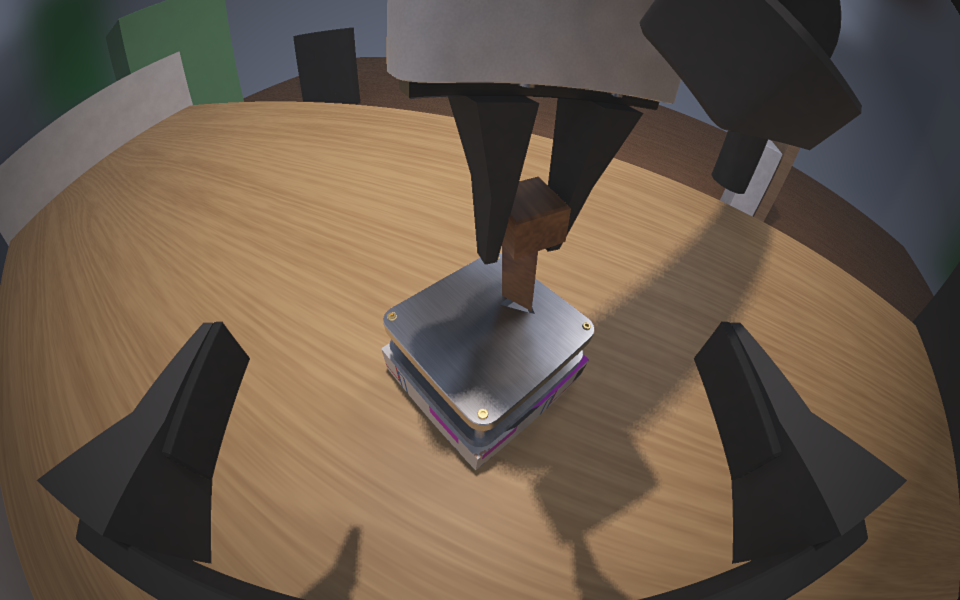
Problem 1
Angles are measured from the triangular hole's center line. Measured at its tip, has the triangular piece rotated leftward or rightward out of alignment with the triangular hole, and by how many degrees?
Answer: Rightward, 4.6°

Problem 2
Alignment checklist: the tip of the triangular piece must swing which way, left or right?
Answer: left

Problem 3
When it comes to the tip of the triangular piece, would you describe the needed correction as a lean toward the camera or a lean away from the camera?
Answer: Toward

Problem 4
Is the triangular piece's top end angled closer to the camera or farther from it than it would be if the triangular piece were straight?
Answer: It's angled closer to the camera.

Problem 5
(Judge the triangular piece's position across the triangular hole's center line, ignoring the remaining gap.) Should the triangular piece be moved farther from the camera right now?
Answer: No

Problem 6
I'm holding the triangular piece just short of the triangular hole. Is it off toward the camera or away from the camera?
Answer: It's off away from the camera.

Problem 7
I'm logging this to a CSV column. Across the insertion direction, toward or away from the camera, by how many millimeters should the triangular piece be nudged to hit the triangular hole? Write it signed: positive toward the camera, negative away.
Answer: 2.6

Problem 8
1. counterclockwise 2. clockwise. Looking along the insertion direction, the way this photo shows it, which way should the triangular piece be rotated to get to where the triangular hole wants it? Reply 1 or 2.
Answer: 1

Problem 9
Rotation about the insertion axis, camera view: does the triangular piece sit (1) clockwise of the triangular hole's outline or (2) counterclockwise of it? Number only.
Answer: 1

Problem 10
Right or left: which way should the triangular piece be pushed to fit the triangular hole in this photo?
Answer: It should be pushed to the left.

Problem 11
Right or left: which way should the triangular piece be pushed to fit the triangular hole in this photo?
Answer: It should be pushed to the left.
